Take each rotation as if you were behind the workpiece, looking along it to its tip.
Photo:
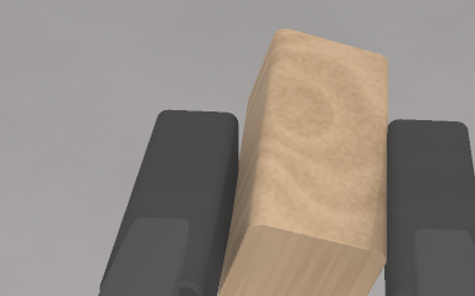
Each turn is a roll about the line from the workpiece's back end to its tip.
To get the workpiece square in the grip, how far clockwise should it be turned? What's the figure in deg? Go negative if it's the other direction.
-17
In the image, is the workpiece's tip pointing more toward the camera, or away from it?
Away
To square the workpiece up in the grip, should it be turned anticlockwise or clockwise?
Anticlockwise
